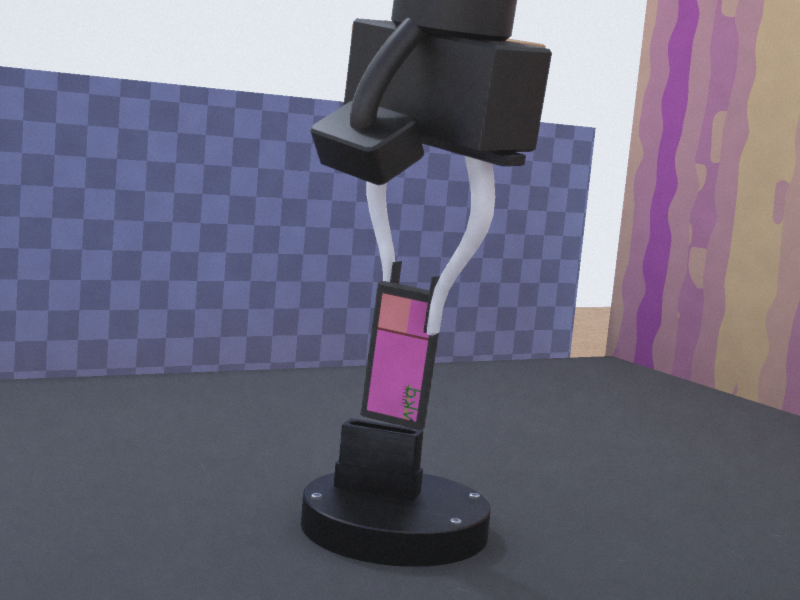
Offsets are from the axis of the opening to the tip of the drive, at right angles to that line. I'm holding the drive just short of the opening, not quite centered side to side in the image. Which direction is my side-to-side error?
Rightward.

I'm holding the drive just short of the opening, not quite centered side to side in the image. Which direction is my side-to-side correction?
Leftward.

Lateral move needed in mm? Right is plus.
-6 mm

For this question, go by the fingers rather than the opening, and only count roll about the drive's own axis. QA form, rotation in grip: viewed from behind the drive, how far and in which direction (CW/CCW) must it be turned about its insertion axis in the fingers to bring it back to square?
29.0° CW

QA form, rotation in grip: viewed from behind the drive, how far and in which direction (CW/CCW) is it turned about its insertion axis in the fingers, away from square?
29.0° CCW

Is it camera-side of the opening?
Yes.

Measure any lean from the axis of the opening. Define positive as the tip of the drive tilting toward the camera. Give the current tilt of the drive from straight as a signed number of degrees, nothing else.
-8.3

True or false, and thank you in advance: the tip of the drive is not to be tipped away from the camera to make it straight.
True

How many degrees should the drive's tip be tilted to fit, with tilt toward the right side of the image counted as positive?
2.8°
